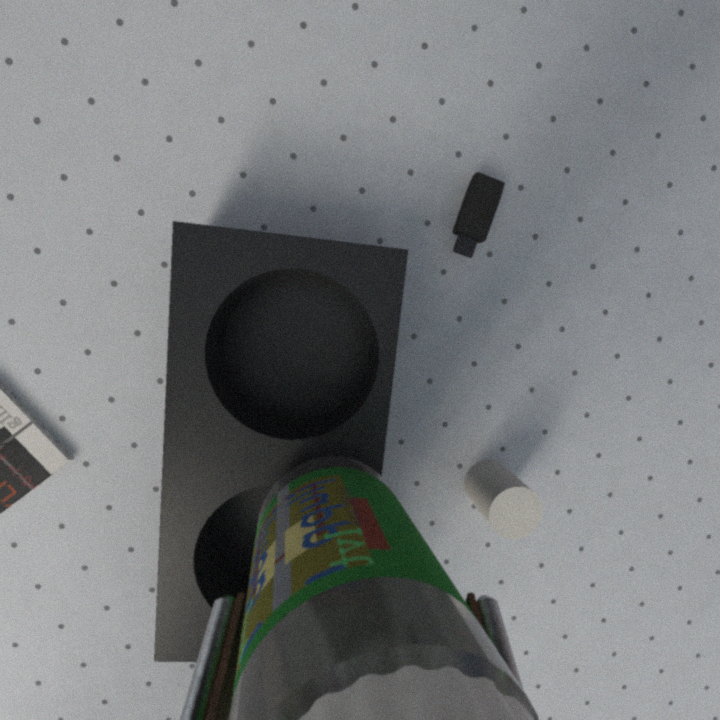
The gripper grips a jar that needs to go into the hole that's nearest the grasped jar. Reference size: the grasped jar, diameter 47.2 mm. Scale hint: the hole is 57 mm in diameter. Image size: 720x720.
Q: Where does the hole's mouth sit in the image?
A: (276, 561)
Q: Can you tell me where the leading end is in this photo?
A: (329, 522)
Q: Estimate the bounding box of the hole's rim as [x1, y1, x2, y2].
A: [193, 484, 356, 633]
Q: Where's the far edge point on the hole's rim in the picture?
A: (271, 633)
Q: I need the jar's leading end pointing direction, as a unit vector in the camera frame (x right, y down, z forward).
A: [-0.18, -0.08, 0.98]
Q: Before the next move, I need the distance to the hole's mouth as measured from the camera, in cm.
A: 15.8 cm
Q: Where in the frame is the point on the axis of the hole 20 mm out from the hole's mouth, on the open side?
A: (268, 603)
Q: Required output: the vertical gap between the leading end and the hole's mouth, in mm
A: 5 mm
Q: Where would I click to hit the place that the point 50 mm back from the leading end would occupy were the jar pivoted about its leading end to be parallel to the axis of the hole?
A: (333, 650)
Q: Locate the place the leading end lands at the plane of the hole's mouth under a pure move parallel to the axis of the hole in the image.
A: (328, 514)
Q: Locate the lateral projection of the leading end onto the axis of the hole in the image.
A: (274, 570)
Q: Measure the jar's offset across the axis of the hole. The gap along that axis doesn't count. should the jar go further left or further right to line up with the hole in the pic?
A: further left
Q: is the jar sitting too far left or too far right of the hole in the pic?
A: too far right
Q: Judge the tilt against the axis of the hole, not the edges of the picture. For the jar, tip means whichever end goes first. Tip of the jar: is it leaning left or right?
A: Left.
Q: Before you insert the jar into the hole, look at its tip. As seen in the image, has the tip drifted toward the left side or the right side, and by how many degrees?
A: The left side, 5 degrees
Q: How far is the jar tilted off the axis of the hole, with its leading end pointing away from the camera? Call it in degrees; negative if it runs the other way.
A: 4
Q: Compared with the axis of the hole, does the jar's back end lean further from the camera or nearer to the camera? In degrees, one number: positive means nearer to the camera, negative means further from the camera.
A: 4
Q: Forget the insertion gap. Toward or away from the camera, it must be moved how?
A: Away from the camera
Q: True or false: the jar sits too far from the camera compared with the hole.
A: False
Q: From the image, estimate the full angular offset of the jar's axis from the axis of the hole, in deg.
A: 6°
